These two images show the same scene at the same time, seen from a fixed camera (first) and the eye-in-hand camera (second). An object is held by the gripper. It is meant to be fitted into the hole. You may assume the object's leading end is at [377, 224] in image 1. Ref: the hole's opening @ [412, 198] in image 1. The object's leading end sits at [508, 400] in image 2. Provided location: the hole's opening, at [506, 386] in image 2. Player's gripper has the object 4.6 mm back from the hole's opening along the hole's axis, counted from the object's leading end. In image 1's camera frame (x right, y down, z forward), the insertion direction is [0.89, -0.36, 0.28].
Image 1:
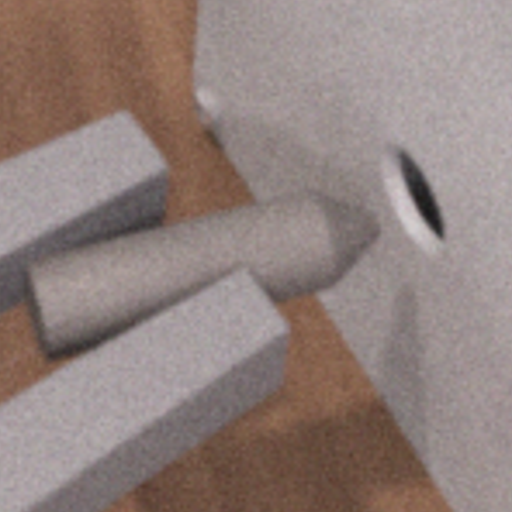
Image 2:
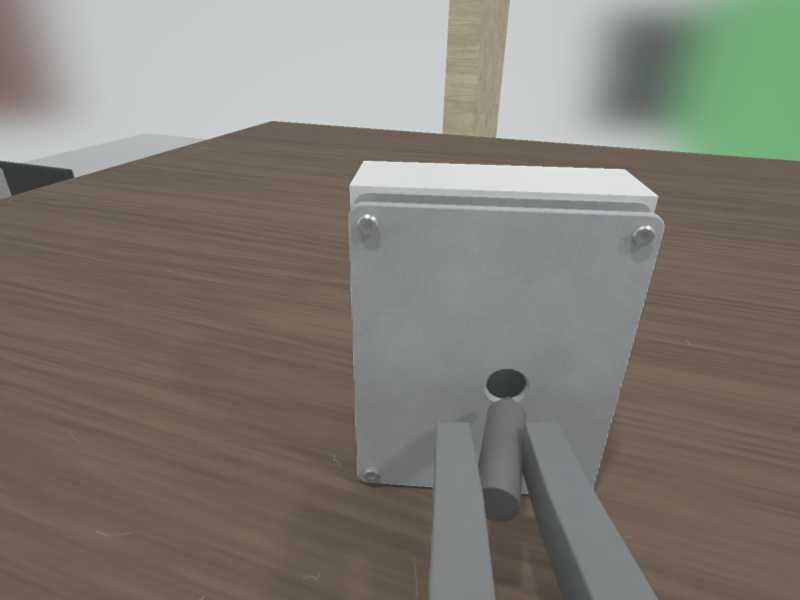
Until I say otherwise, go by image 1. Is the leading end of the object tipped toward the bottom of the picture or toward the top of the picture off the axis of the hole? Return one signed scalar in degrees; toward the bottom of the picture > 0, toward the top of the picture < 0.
10
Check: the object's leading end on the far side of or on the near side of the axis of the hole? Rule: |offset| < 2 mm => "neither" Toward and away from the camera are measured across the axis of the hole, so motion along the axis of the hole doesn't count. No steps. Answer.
neither
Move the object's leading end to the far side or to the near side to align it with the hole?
Near side
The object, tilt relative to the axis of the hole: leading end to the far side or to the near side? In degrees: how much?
5 degrees to the near side
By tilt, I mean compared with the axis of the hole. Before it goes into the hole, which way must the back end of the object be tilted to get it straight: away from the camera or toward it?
The back end must be tilted 5° toward the camera.
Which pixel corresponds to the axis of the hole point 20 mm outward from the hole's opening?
[257, 268]
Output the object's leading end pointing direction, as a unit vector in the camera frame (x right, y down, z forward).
[0.96, -0.22, 0.17]
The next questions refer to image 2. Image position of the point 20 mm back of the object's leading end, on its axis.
[502, 446]
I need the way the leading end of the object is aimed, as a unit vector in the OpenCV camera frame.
[0.26, -0.46, 0.85]
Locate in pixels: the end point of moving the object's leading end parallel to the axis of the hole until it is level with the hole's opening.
[506, 391]
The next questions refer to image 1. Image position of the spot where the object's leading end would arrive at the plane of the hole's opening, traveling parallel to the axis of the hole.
[412, 208]
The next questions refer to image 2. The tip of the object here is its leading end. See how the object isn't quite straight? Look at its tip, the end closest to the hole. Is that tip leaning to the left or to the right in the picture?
Right
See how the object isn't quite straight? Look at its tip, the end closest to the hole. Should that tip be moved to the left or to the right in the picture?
Left
